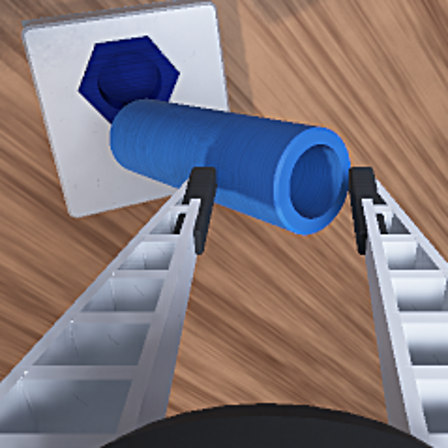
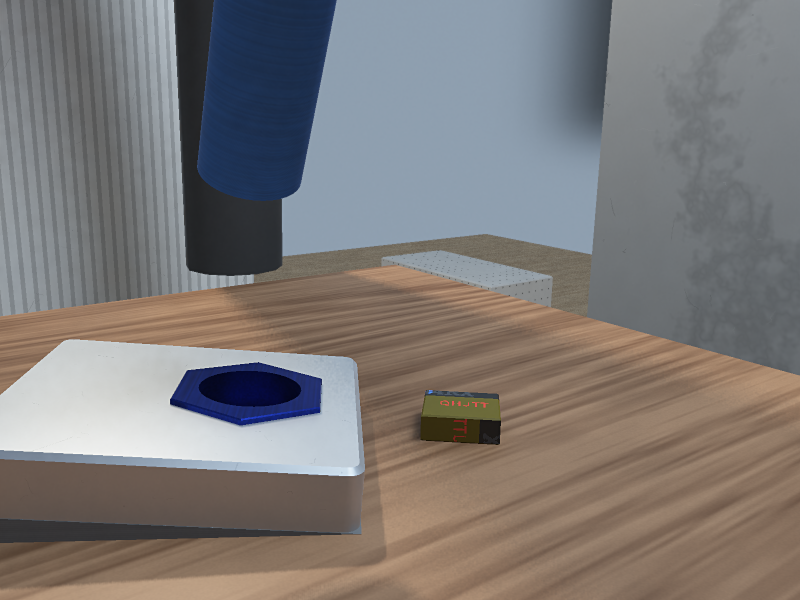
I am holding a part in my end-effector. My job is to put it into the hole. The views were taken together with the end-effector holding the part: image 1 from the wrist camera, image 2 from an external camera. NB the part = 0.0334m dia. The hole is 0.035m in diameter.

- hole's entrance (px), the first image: (130, 82)
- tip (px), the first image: (144, 135)
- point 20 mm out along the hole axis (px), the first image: (133, 92)
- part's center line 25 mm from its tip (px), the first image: (174, 143)
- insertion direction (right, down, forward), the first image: [-0.35, -0.33, 0.88]
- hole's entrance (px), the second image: (250, 387)
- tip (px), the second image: (250, 172)
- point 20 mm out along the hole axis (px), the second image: (253, 332)
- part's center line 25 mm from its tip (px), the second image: (260, 101)
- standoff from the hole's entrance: 73.8 mm
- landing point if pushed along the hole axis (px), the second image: (239, 386)
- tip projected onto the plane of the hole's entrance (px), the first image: (131, 88)
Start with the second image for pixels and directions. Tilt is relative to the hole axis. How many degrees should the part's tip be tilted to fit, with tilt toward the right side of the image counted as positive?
5°
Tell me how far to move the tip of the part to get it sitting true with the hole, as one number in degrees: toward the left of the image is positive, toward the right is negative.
-5°
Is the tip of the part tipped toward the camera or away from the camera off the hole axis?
away
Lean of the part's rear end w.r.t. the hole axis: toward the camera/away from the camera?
toward
